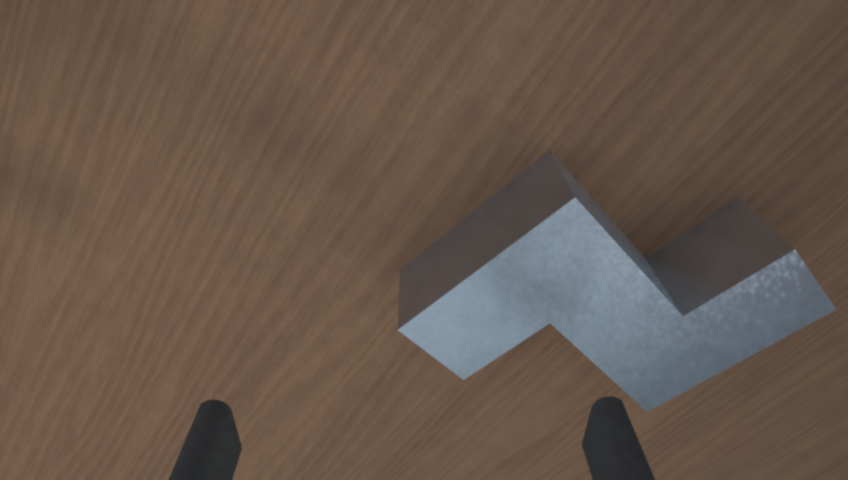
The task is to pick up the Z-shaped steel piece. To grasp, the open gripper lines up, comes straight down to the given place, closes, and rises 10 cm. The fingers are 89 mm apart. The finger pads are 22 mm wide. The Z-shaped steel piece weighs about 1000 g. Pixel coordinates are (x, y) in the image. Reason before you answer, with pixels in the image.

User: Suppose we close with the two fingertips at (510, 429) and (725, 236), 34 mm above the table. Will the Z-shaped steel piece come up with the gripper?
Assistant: Way in: clear.
Between the pads: nothing. They close 4 mm short of it.
Answer: No.
